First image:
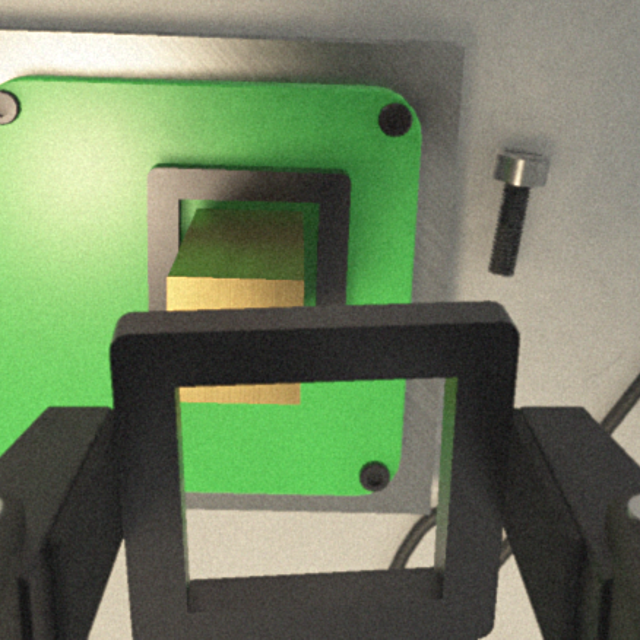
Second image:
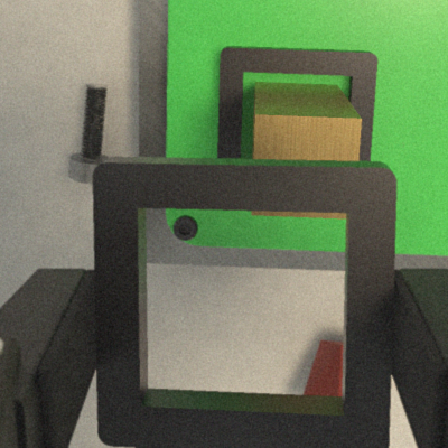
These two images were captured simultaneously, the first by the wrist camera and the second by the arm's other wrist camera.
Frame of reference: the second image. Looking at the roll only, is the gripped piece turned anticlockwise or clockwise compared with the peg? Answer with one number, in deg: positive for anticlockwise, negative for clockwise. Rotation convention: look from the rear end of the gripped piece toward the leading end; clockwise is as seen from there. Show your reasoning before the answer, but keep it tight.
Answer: Across its leading end, its midline runs from [105, 293] to [388, 303]
Matched to the peg, that would run from [105, 289] to [388, 308]
So it's rolled about 2° anticlockwise
So: 2
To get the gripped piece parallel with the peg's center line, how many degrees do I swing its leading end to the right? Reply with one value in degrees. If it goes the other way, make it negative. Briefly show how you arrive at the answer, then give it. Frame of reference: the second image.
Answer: Leading end at [244, 298]
10 mm back along its center line: [238, 328]
If it were straight, that would be at [243, 336]
The difference has a component of 4.2 px to the left
At about 8.18 px/mm, that's 4.2 / 8.18 = 0.5 mm
Its rear end leans asin(0.5 / 10) = 3° that way, so its leading end points to the right
So: -3
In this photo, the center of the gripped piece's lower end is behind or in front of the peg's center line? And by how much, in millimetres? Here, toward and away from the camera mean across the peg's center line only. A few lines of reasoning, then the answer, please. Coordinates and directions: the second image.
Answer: The second image: leading end at [244, 298], peg at [305, 167]
The first image: leading end at [313, 470], peg at [234, 342]
Let g be the gap along the axis, d the offset away from the second image's camera, and s the offset to the right in the second image
s ≈ -12.0 mm
In the second image it looks 15.2 mm out along the axis: 0.29 g + 0.95 d + 0.14 s = 15.2
In the first image it looks 11.8 mm out along the axis: 0.4 g - 0.88 d + 0.26 s = 11.8
Solving: g = 45.7 mm, d = 3.8 mm
So: behind, 3.8 mm
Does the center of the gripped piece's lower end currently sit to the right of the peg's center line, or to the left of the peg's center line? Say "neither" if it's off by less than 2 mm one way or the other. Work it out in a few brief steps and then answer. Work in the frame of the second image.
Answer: Leading end at [244, 298], peg at [305, 167]
Gap along the axis ≈ 46.3 mm
Pushed straight on, it lands at [247, 192]
Its miss has a component of 60.1 px to the left
Scale that way ≈ 5.0 px/mm
Offset = 60.1 / 5.0 = 12.0 mm
So: left
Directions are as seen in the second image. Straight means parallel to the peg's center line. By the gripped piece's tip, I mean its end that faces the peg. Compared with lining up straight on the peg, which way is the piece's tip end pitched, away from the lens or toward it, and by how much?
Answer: Away from the lens, 6°
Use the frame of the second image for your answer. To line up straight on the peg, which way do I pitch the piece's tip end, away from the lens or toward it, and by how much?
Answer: Toward the lens, 6°
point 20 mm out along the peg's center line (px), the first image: [224, 401]
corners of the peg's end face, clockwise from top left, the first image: [167, 276], [304, 280], [299, 404], [168, 401]
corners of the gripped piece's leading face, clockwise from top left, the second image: [102, 155], [392, 161], [384, 439], [107, 425]
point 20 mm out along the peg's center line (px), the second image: [314, 200]
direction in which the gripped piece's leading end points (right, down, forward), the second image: [0.08, -0.11, 0.99]
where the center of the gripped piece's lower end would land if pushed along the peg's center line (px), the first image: [309, 310]
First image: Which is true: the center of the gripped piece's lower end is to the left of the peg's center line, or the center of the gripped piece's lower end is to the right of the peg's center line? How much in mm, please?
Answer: right, 11.0 mm
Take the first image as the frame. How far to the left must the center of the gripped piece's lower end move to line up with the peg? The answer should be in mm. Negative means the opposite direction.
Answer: 11.0
